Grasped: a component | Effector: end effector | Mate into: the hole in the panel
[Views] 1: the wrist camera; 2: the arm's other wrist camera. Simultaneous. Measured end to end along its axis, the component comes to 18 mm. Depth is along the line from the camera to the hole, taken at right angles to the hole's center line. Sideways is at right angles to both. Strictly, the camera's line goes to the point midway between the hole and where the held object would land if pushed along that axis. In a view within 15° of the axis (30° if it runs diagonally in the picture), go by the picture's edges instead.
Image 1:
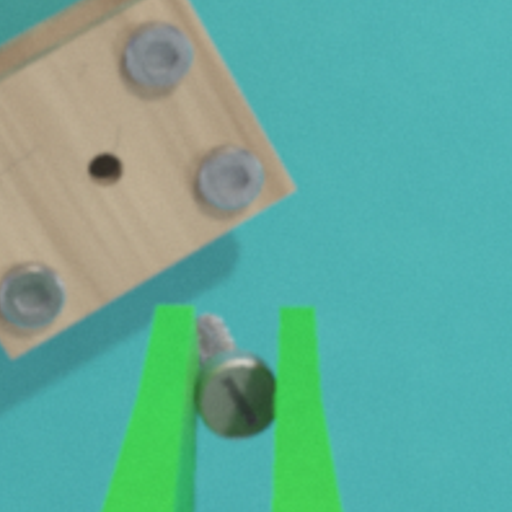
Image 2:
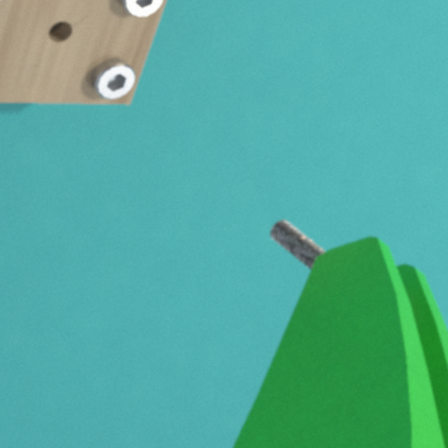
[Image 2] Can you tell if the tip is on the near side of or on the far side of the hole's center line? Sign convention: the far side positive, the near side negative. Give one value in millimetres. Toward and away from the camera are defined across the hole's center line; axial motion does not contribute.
-0.5

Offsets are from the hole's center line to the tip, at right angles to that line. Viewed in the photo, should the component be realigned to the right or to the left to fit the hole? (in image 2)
Left

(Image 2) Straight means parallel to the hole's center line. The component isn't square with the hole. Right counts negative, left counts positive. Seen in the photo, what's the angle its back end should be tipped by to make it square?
6°
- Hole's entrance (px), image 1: (105,169)
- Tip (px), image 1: (206,332)
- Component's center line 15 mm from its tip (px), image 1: (233,389)
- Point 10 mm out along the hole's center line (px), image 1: (119,197)
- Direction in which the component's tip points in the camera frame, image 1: [-0.27, -0.19, 0.94]
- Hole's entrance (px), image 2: (60,31)
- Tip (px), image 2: (278,229)
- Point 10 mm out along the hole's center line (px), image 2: (92,65)
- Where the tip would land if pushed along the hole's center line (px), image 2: (73,17)
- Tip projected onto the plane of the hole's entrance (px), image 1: (104,142)
